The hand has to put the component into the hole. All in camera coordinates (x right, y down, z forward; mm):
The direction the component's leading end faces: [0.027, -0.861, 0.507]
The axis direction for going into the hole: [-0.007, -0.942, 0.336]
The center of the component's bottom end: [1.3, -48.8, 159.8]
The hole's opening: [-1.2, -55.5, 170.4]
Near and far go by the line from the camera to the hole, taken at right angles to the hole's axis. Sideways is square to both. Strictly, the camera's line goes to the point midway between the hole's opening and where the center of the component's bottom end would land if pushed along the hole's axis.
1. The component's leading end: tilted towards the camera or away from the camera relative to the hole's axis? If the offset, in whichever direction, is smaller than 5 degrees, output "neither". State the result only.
away

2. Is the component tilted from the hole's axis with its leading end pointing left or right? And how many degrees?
right, 2 degrees

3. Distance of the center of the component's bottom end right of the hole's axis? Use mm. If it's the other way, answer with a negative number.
2

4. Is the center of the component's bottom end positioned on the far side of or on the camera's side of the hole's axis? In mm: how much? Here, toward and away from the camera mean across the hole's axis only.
camera's side, 8 mm
